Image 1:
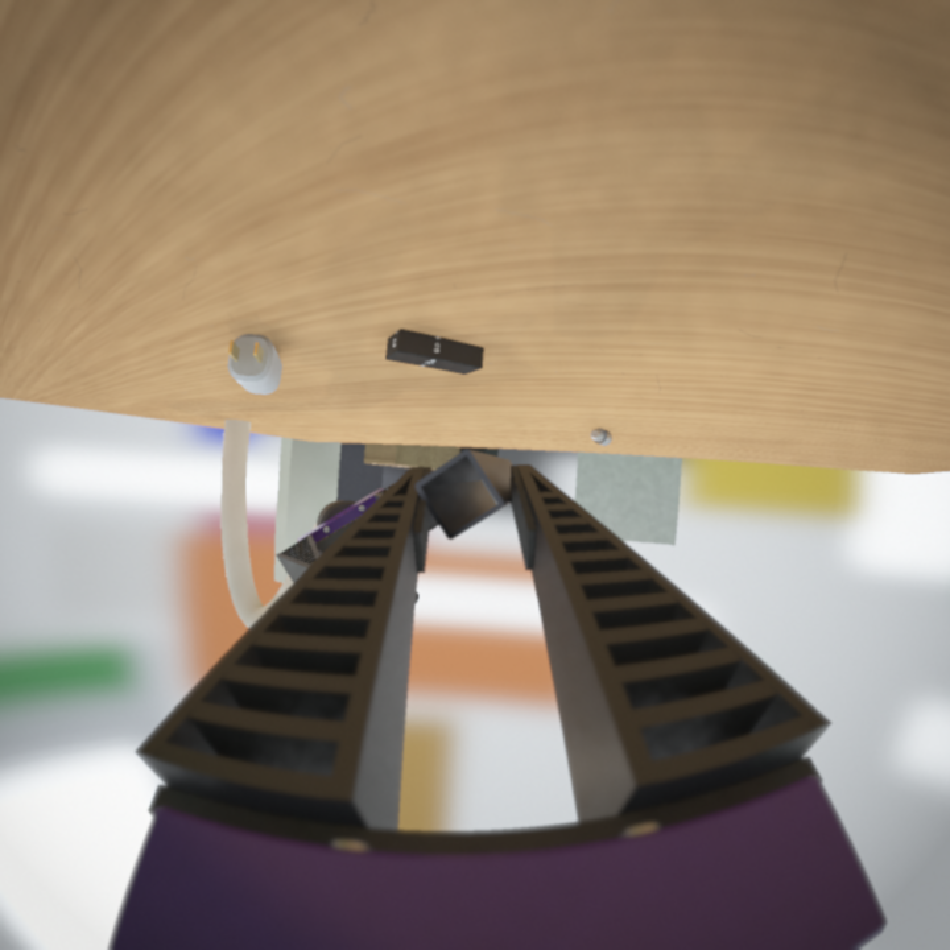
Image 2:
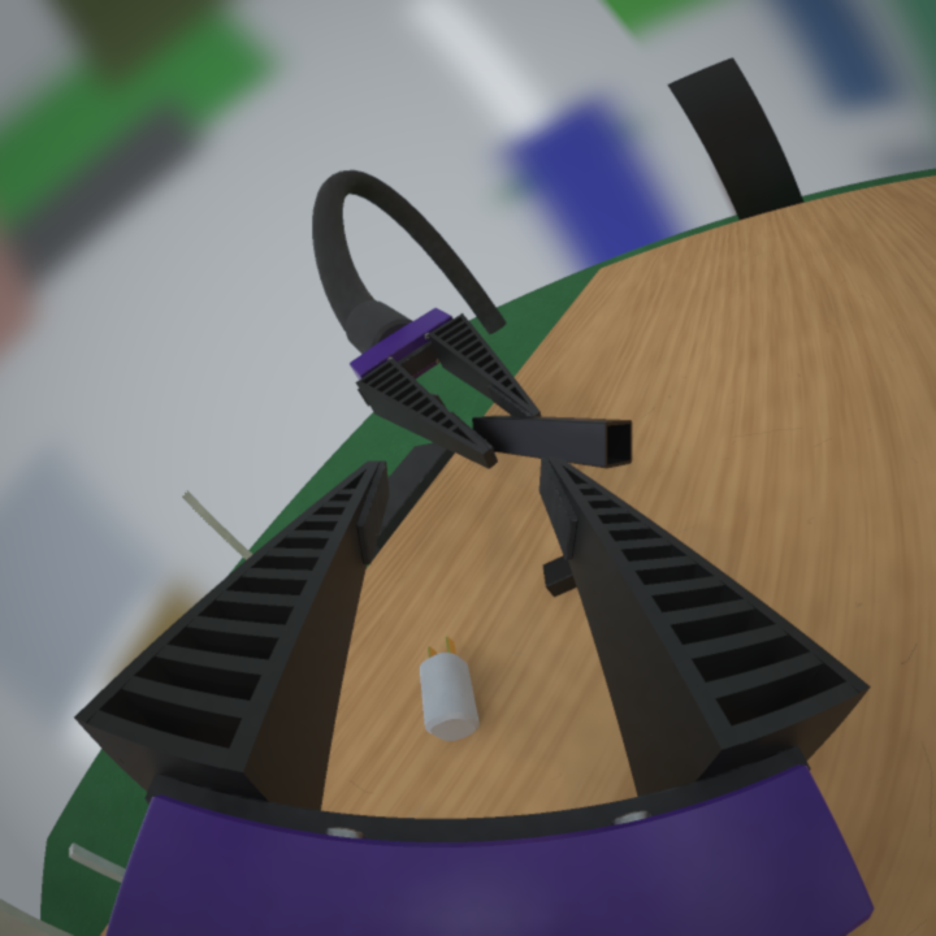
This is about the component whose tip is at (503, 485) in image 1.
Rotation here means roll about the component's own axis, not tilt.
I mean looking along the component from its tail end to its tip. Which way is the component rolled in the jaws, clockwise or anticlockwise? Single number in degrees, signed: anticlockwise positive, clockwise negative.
+32

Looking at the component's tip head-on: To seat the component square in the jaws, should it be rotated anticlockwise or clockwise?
Anticlockwise
